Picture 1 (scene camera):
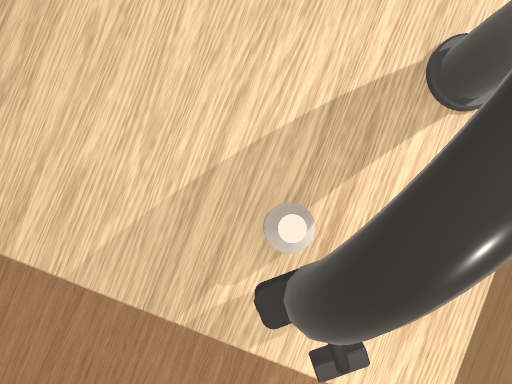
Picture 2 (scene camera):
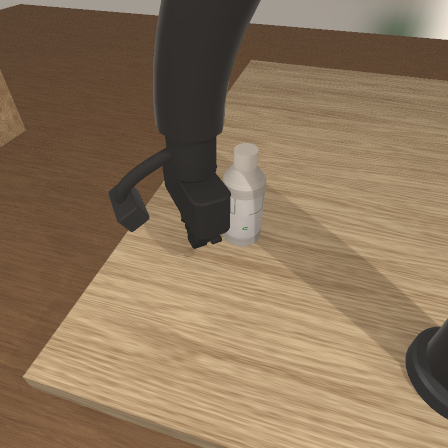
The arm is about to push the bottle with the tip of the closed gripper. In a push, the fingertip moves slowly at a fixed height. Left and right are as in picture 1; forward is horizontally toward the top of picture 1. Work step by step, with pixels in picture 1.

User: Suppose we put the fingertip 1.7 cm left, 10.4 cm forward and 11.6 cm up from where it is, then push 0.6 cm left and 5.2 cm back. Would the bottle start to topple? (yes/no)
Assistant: Center of mass: (287, 227)
Path: (297, 184) to (291, 237)
The push is 12.7 cm up, and the edge of the base is 2.6 cm past the center of mass.
Tipping takes table friction over about 0.2, and most tables have more.
Answer: yes
